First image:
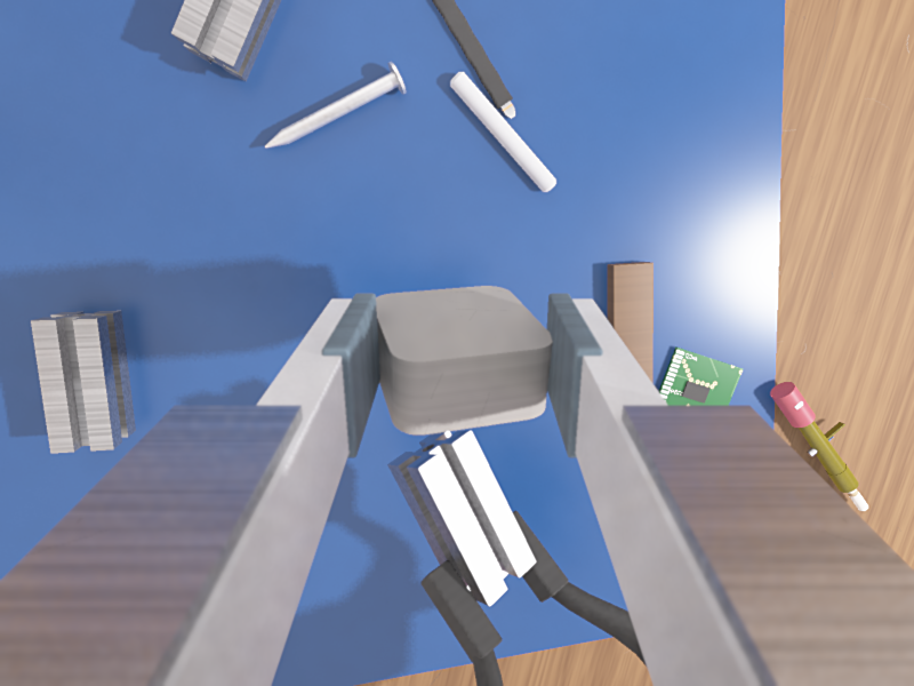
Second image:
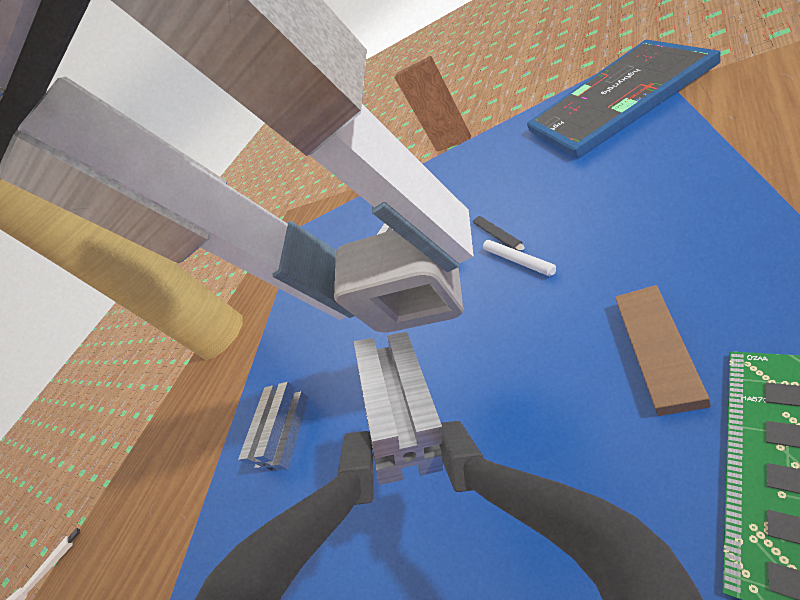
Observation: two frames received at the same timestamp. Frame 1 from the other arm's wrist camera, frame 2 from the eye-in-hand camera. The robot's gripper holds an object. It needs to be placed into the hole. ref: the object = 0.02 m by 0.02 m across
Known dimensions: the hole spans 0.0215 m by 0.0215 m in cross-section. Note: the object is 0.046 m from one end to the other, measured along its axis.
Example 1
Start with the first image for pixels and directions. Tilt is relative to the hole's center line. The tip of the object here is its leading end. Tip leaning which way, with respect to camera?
Away from the camera.
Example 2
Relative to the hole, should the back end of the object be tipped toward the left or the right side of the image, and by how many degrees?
Toward the left side, 27.1 degrees
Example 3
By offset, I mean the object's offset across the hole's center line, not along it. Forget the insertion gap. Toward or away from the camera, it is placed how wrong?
Too much toward the camera
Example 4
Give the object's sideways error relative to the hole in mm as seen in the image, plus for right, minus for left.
-12.2 mm
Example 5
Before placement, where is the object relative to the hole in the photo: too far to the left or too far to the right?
It's too far to the left.
